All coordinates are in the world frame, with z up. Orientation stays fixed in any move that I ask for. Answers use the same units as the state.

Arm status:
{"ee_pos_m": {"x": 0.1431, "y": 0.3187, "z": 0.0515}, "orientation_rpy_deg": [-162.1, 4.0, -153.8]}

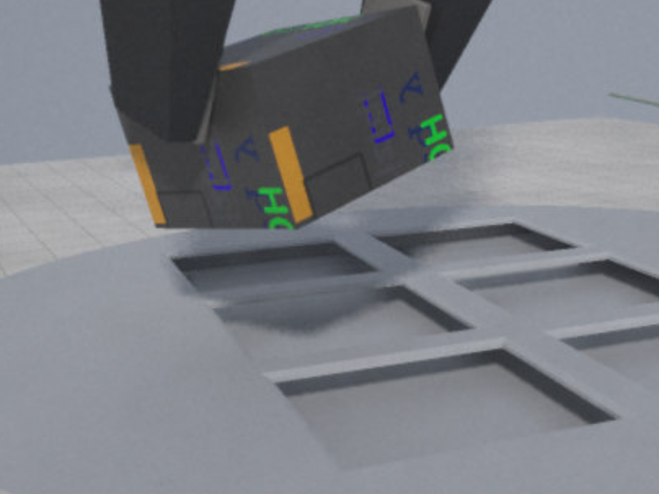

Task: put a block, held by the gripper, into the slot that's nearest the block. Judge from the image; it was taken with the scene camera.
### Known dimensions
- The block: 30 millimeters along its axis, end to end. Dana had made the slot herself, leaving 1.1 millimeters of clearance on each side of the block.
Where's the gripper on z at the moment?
0.0515 m

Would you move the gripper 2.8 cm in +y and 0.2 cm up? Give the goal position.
{"x": 0.1431, "y": 0.3467, "z": 0.0535}

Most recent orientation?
[-162.1, 4.0, -153.8]
